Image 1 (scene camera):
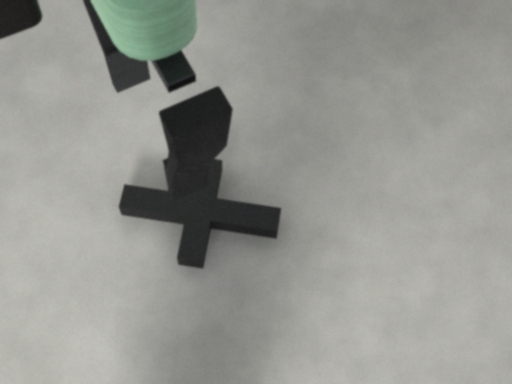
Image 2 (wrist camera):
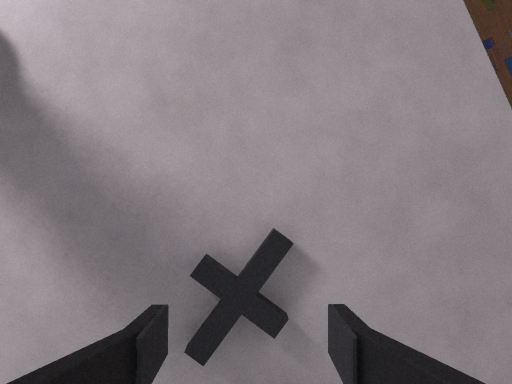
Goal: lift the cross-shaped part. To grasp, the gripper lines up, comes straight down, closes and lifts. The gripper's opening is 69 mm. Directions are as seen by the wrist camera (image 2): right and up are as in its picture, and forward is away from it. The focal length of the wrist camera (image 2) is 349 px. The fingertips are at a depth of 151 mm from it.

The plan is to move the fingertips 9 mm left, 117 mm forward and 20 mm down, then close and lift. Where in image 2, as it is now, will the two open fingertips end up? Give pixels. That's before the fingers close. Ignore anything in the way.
(195, 295) and (285, 294)

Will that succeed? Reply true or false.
true

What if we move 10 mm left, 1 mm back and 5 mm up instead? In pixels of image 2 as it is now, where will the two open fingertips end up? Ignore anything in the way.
(144, 317) and (305, 316)

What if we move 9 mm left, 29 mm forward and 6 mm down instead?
(164, 319) and (298, 319)

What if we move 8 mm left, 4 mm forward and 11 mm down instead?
(152, 350) and (307, 350)

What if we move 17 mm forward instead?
(177, 315) and (320, 314)

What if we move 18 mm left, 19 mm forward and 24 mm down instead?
(140, 364) and (282, 363)

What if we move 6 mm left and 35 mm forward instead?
(173, 302) and (302, 302)

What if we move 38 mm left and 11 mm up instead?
(79, 303) and (239, 302)
